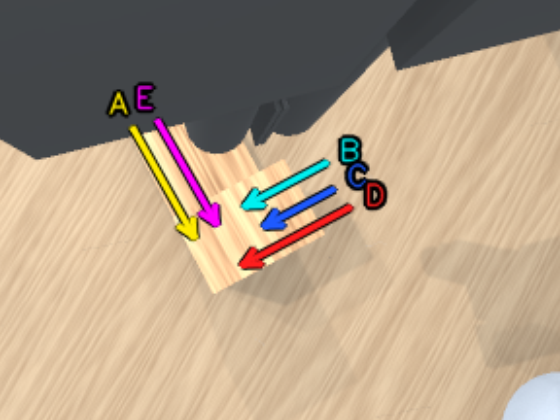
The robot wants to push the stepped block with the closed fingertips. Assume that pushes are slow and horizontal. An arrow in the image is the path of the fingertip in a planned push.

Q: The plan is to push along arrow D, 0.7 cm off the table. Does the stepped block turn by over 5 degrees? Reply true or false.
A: true

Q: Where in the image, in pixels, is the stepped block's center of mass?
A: [229, 211]

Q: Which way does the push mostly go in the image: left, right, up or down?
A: left

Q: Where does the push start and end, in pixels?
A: From [349, 207] to [243, 264]
